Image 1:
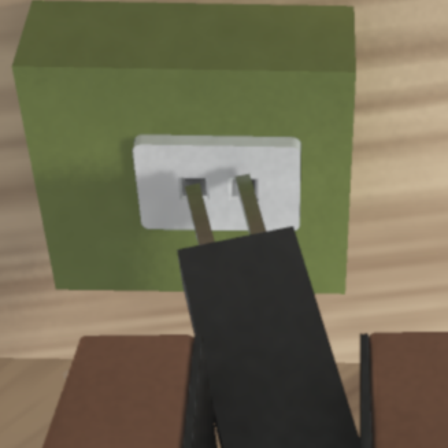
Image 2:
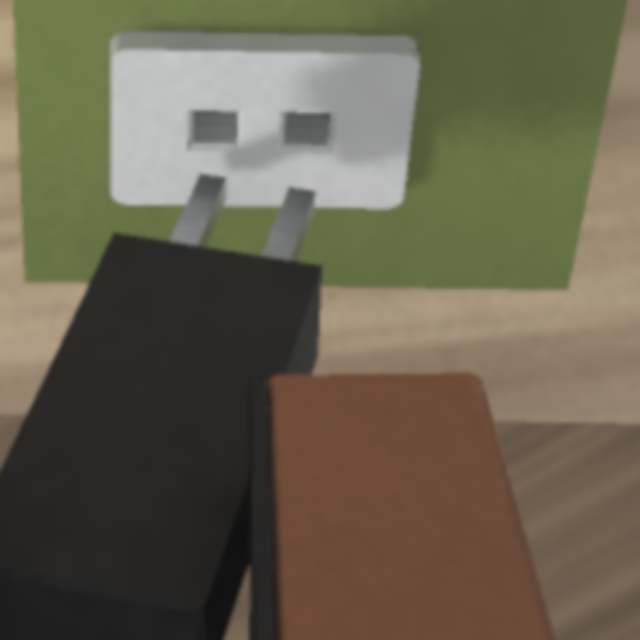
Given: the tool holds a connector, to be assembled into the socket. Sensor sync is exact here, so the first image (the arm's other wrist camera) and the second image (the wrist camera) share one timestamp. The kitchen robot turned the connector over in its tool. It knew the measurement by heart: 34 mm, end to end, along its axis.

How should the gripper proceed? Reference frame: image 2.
Tilt the connector's tail end 14° right and 9° to the far side, pivoting on its tip. Twist it 2° clockwise, as seen from its tail end. Move the connector 3 mm to the near side. Then slide it straight in.
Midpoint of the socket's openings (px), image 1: (218, 189)
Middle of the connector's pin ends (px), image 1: (217, 184)
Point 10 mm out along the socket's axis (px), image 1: (212, 258)
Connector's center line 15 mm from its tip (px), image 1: (250, 304)
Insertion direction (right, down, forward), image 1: [0.00, -0.71, 0.71]
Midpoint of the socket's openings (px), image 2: (261, 131)
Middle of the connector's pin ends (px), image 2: (257, 192)
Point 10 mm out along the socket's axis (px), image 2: (265, 260)
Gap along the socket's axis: 2 mm
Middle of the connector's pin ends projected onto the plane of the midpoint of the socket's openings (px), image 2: (256, 165)
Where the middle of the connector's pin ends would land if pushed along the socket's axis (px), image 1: (219, 170)
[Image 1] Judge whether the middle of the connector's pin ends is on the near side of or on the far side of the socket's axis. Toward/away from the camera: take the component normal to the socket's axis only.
Near side
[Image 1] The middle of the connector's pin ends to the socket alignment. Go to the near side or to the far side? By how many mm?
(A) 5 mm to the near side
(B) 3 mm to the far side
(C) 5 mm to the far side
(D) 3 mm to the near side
B
